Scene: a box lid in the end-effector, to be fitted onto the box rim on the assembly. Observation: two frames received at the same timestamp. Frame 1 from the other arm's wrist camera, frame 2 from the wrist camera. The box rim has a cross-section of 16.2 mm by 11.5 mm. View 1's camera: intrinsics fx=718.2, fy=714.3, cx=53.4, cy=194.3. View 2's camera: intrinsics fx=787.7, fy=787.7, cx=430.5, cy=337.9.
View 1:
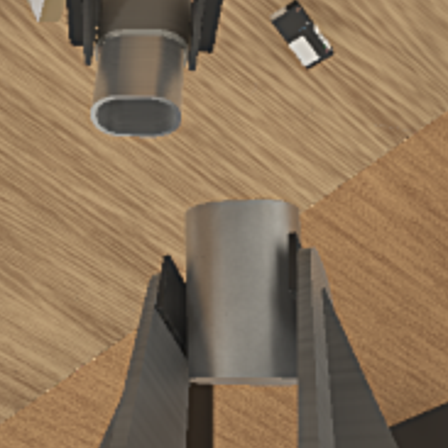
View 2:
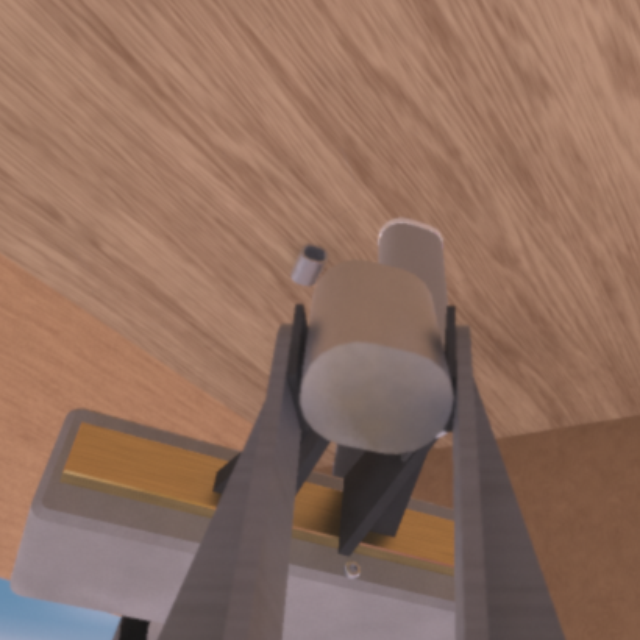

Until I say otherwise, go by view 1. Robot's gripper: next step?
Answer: Swing the box lid's tail end 3.2° left and 14.4° closer to the camera, pivoting on its leading end. Roll it 4.7° clockwise, as seen from its tail end. Move the box lid 20 mm left and 27 mm closer to the camera. Then slide it straight on.
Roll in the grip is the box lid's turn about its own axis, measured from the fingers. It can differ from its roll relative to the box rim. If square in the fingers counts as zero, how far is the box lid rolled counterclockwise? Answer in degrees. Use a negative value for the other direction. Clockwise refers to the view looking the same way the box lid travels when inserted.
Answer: -16.4
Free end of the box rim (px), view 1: [135, 117]
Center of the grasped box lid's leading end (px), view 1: [240, 212]
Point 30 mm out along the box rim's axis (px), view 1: [122, 264]
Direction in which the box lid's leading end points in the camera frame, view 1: [0.04, -0.95, 0.32]
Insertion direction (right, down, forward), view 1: [0.13, -0.83, 0.54]
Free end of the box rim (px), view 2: [418, 418]
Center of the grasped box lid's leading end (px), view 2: [372, 307]
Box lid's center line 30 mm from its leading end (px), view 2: [376, 388]
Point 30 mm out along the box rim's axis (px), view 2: [423, 534]
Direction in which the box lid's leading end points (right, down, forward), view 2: [-0.09, -0.44, 0.89]
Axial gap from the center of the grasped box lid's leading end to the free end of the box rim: 2 mm
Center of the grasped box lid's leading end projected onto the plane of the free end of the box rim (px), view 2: [372, 299]
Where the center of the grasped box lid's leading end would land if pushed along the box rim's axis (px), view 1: [240, 202]
